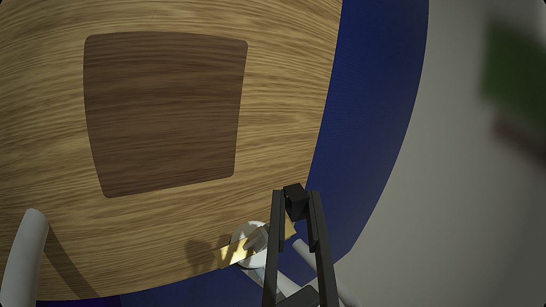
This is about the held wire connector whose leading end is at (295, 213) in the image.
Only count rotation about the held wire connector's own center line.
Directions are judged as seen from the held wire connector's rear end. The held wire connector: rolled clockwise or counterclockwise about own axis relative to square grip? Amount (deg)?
19.7° counterclockwise
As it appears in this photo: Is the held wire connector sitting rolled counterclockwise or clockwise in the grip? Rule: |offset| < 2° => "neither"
counterclockwise
